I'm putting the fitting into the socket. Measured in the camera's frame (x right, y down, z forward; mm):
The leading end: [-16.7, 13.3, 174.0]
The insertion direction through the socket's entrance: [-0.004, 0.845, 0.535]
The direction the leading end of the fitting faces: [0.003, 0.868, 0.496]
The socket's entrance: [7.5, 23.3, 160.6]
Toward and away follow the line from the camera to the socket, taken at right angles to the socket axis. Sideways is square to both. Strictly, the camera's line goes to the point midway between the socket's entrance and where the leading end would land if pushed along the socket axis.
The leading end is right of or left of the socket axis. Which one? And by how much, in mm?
23.7 mm left
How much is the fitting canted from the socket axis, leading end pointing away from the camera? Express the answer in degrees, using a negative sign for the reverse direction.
-3
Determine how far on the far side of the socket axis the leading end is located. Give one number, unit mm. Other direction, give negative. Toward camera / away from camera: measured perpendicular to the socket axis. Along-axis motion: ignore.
17.5
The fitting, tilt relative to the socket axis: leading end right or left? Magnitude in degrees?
0°
